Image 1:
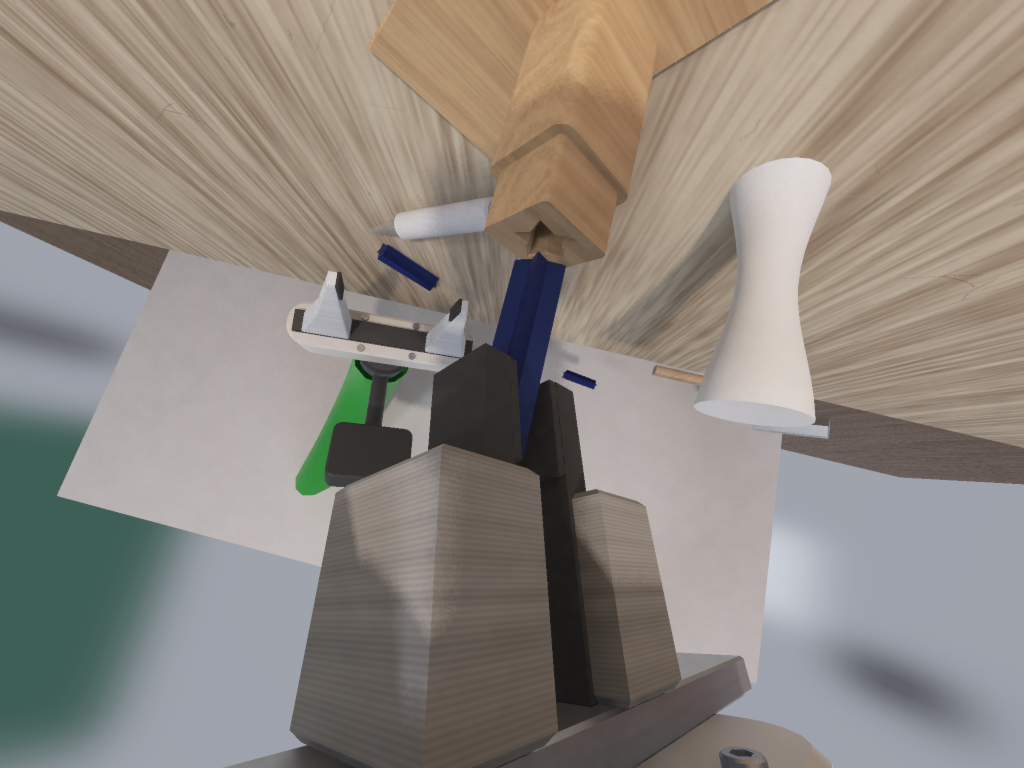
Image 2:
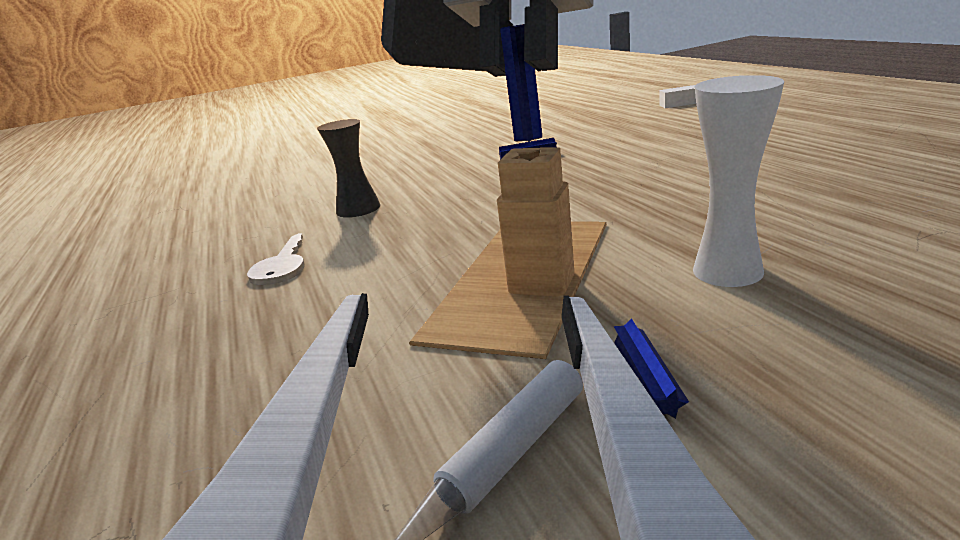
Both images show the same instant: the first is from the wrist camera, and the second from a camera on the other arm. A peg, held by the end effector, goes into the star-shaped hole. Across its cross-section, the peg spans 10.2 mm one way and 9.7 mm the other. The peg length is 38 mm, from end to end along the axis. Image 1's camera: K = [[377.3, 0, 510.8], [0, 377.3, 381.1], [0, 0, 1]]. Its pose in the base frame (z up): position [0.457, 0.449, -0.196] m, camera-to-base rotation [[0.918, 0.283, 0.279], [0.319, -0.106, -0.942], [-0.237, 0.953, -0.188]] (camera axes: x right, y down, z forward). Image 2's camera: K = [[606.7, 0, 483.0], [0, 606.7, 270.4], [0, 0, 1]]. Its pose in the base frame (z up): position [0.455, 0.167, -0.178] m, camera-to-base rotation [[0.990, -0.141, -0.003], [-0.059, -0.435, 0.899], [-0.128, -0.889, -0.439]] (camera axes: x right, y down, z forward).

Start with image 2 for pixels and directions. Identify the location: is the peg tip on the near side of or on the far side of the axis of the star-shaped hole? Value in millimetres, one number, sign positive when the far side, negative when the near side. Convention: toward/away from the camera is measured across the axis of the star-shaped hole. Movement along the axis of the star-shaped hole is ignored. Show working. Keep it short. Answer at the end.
Image 2: tip at [528, 139], star-shaped hole at [529, 155]
Image 1: tip at [541, 265], star-shaped hole at [543, 242]
Let g be the gap along the axis, d the offset away from image 2's camera, and s the offset to the right in image 2
s ≈ 0.3 mm
In image 2 it looks 5.6 mm out along the axis: 0.96 g + 0.27 d = 5.6
In image 1 it looks 4.3 mm out along the axis: 0.85 g - 0.48 d + 0.2 s = 4.3
Solving: g = 5.6 mm, d = 1.0 mm
Answer: 1.0
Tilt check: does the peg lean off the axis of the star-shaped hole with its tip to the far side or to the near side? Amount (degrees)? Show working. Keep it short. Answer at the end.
If it were straight, the peg would be seen about 76° from end-on
It's seen about 79° from end-on
Its back end leans 79 - 76 = 3° to the far side, so its tip points to the near side
Answer: 3° to the near side
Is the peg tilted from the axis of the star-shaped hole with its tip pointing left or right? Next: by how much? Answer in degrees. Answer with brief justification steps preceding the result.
Tip at [528, 139]
30 mm back along its center line: [518, 51]
If it were straight, that would be at [520, 52]
The difference has a component of 2.1 px left
At about 2.96 px/mm, that's 2.1 / 2.96 = 0.7 mm
Its back end leans asin(0.7 / 30) = 1° that way, so its tip points right
Answer: 1° right
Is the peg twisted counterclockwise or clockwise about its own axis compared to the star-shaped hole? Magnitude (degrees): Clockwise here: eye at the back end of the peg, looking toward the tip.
1° clockwise
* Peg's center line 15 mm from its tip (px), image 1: [524, 334]
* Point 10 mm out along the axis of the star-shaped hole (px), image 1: [532, 287]
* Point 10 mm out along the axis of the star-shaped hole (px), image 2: [526, 127]
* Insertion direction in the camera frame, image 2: [0.13, 0.89, 0.44]
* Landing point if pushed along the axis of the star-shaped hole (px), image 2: [530, 154]
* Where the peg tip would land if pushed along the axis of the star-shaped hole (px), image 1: [547, 241]
